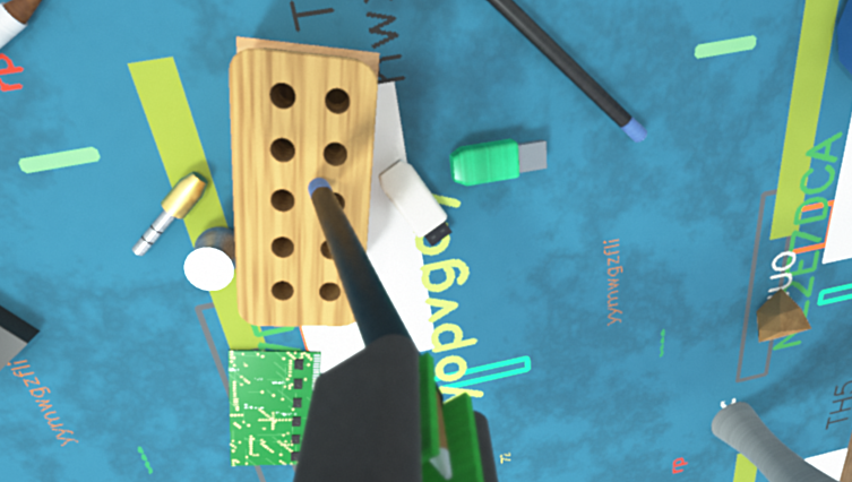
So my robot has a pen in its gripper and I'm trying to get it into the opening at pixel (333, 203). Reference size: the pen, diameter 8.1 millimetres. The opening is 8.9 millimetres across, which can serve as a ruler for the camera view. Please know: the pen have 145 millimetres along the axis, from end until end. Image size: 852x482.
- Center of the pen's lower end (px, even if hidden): (318, 187)
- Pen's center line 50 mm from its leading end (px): (337, 229)
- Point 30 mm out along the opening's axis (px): (333, 228)
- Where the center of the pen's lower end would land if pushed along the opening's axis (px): (318, 185)
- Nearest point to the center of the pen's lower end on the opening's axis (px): (333, 205)
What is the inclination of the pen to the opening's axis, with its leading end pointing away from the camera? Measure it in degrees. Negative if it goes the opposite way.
1
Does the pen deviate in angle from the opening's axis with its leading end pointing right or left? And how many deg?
Left, 7°
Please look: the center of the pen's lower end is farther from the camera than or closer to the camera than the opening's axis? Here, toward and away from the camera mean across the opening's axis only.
Closer
